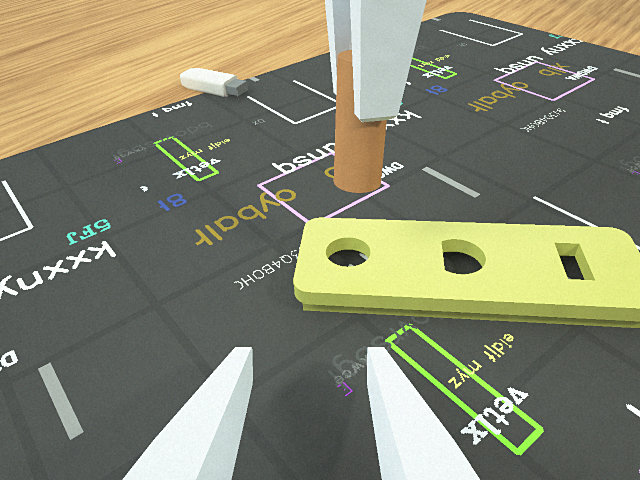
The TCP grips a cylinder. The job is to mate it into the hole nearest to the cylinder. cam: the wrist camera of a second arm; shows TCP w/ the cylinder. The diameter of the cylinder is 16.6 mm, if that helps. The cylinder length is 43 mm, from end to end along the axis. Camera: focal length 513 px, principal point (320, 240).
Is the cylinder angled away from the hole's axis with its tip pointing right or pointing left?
left
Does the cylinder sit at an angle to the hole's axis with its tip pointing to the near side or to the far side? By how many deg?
near side, 6°
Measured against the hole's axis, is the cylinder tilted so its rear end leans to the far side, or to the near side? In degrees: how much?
far side, 6°
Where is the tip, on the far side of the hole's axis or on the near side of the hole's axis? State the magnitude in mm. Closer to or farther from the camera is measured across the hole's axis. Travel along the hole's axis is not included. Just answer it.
far side, 1.7 mm
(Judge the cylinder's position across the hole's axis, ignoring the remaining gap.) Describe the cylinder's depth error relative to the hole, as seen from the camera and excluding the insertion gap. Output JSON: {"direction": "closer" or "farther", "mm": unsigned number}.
{"direction": "farther", "mm": 1.7}
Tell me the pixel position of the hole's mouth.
(348, 251)
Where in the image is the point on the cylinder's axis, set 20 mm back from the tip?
(360, 127)
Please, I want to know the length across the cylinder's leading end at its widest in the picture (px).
47 px
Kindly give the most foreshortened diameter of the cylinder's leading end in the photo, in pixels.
22 px
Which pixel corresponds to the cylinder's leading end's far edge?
(357, 171)
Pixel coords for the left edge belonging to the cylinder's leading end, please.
(333, 180)
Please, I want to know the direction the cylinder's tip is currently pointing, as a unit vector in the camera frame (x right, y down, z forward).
[-0.01, 0.83, 0.56]
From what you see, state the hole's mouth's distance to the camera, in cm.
19.9 cm
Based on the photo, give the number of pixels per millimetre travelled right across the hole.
2.6
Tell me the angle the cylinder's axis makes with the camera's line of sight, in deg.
63°
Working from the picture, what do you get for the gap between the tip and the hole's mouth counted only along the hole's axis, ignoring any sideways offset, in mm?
31.1 mm
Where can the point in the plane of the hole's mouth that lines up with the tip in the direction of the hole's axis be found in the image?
(356, 248)
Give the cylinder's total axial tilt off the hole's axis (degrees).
6°
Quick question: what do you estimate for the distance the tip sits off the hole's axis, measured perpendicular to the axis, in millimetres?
3.7 mm
